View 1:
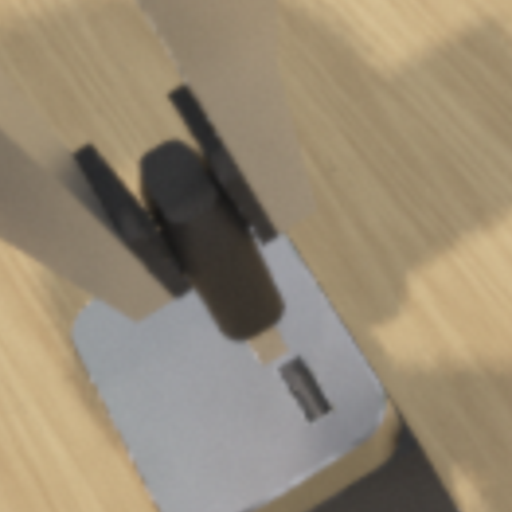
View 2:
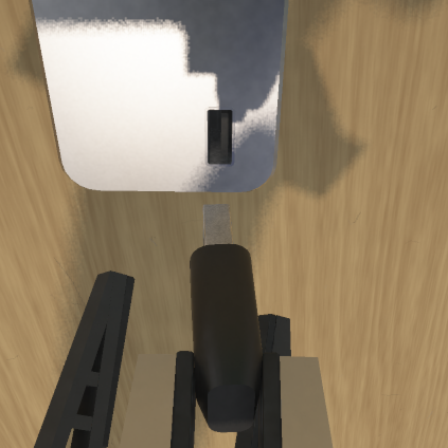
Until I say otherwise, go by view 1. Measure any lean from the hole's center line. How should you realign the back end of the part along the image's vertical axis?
Tilt it down

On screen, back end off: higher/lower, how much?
Higher, 2°

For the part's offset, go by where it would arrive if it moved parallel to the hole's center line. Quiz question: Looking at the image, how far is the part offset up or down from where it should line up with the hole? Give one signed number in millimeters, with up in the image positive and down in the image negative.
-0.7 mm

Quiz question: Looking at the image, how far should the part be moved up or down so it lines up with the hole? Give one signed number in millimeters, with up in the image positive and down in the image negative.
+0.7 mm

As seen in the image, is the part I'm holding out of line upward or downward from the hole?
downward

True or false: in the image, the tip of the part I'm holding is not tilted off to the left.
False
